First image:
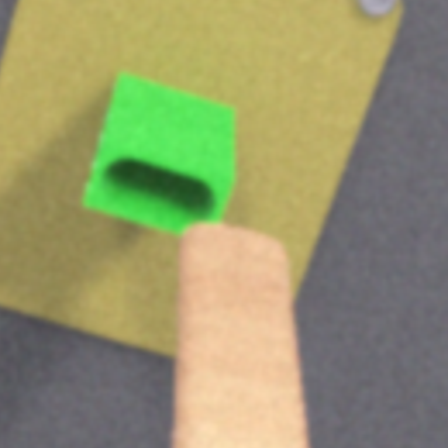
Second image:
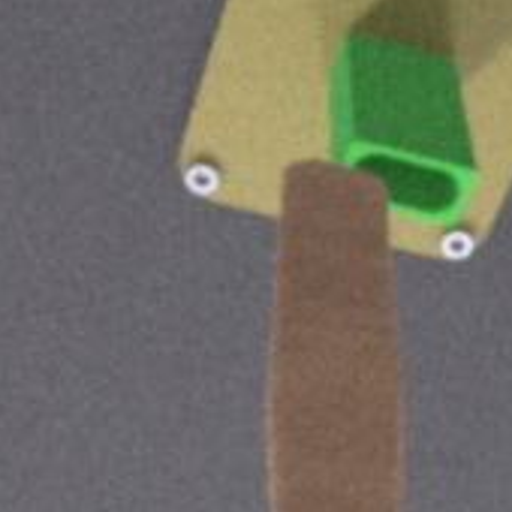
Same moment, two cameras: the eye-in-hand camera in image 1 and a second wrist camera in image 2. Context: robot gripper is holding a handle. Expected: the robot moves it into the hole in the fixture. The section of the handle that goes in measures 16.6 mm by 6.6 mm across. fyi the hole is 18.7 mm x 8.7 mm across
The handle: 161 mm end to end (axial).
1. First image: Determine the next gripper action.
Swing the handle's rear end 5° closer to the camera, pivoting on its leading end. Turn it 4° clockwise, as seen from its rear end. Shift the handle 12.0 mm left and 4.8 mm closer to the camera. Then slide it straight in.
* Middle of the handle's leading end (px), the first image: (232, 238)
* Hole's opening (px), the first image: (158, 192)
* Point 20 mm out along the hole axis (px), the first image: (152, 239)
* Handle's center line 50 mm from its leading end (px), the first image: (240, 415)
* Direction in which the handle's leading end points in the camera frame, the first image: [-0.02, -0.47, 0.88]
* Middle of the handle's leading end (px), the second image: (334, 173)
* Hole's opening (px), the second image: (404, 183)
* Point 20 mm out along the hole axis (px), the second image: (413, 256)
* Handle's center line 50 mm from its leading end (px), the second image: (334, 362)
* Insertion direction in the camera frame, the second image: [0.00, -0.53, 0.85]
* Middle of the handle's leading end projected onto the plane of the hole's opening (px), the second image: (333, 155)
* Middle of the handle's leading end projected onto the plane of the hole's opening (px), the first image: (232, 226)
